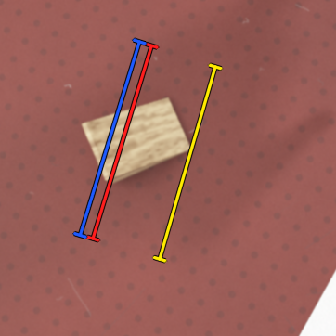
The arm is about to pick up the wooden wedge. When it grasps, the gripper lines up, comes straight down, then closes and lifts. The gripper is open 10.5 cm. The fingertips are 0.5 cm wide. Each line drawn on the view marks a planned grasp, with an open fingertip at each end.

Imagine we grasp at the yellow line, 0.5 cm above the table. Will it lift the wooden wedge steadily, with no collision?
No
